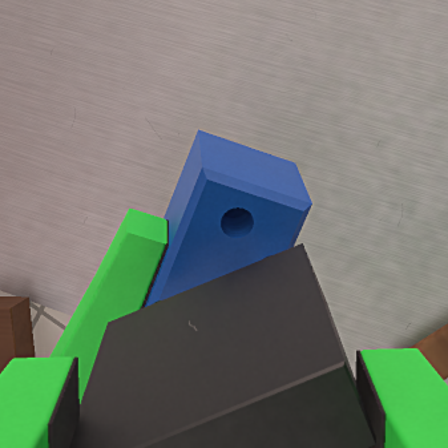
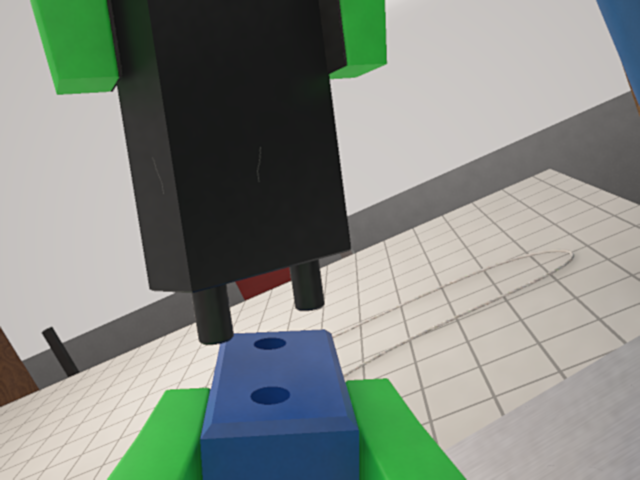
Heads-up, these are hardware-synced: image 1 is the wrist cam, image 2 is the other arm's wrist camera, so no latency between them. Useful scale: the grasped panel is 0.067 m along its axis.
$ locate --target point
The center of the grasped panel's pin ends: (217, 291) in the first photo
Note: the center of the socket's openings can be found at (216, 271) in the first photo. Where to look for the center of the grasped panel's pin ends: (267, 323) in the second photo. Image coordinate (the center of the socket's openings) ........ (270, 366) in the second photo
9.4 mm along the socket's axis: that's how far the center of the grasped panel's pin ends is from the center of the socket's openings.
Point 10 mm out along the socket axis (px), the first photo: (219, 293)
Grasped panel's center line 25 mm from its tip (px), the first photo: (218, 338)
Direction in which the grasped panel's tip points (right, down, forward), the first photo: [-0.08, -0.16, 0.98]
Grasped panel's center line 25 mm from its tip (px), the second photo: (249, 201)
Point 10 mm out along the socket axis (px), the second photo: (268, 320)
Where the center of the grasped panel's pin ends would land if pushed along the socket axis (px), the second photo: (268, 366)
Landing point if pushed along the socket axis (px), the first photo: (215, 271)

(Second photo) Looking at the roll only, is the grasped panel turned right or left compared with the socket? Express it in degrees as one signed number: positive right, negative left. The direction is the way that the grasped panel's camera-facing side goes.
-47

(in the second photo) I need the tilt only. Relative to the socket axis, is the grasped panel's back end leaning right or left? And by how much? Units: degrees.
6° left

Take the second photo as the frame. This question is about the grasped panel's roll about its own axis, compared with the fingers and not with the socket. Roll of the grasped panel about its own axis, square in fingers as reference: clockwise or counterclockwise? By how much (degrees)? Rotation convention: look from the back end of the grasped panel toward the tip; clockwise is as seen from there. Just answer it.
22° counterclockwise

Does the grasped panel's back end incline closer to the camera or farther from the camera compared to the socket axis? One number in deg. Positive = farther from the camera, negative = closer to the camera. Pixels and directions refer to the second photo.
+7

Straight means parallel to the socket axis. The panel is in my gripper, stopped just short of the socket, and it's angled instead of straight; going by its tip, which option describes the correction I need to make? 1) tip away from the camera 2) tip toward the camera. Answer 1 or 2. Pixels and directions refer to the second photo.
1

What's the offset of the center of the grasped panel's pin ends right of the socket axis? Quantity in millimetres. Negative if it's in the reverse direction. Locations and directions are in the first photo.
-0.3

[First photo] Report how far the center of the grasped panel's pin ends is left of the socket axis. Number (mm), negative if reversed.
+0.3

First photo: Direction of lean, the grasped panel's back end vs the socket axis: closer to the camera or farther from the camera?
Closer

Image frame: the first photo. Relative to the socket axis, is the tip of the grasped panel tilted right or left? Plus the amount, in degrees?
2° right

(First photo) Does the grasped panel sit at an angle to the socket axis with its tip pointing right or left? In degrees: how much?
2° right
